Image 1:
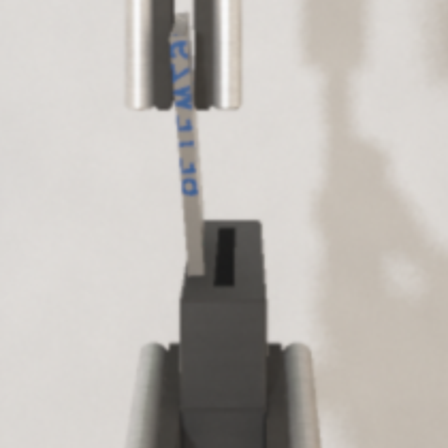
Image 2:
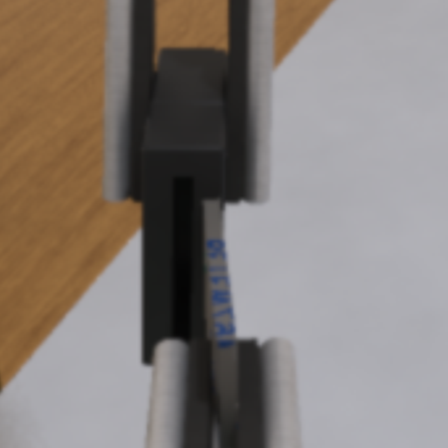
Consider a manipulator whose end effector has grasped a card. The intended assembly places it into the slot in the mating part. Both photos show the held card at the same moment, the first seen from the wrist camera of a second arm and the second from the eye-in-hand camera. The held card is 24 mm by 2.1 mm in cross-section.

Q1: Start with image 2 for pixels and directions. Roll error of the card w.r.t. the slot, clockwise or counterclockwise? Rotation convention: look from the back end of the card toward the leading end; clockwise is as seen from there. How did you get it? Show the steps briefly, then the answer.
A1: Across its leading end, its midline runs from (205, 283) to (221, 282)
Matched to the slot, that would run from (205, 283) to (221, 283)
So it's rolled about 2° counterclockwise
Answer: counterclockwise
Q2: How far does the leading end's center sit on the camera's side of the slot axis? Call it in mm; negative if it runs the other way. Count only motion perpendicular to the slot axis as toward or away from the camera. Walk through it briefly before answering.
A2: Image 2: leading end at (213, 283), slot at (182, 261)
Image 1: leading end at (196, 242), slot at (225, 254)
Let g be the gap along the axis, d the offset away from image 2's camera, and s the offset to the right in image 2
s ≈ 4.3 mm
In image 2 it looks 2.5 mm out along the axis: 0.52 g + 0.85 d - 0.02 s = 2.5
In image 1 it looks 1.6 mm out along the axis: 0.94 g + 0.33 d + 0.02 s = 1.6
Solving: g = 0.7 mm, d = 2.6 mm
Answer: -2.6
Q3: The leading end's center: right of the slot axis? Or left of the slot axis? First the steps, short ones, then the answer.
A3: Leading end at (213, 283), slot at (182, 261)
Gap along the axis ≈ 0.8 mm
Pushed straight in, it lands at (213, 280)
Its miss has a component of 32.0 px right
Scale that way ≈ 7.52 px/mm
Offset = 32.0 / 7.52 = 4.3 mm
Answer: right
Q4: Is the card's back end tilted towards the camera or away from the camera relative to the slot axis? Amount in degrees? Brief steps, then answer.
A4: If it were straight, the card would be seen about 33° from end-on
It's seen about 30° from end-on
Its back end leans 33 - 30 = 3° towards the camera, so its leading end points away from the camera
Answer: towards, 3°
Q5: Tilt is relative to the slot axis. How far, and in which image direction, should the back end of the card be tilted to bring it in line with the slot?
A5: 4° to the left
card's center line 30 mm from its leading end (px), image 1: (181, 36)
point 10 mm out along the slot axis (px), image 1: (225, 184)
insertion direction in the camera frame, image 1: [0.00, 1.00, 0.09]
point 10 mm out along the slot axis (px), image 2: (178, 305)
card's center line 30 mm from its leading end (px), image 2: (227, 429)
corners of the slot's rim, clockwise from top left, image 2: (173, 176), (193, 176), (191, 342), (171, 341)
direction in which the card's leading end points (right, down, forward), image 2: [-0.08, -0.22, 0.97]
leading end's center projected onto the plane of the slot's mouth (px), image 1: (196, 247)
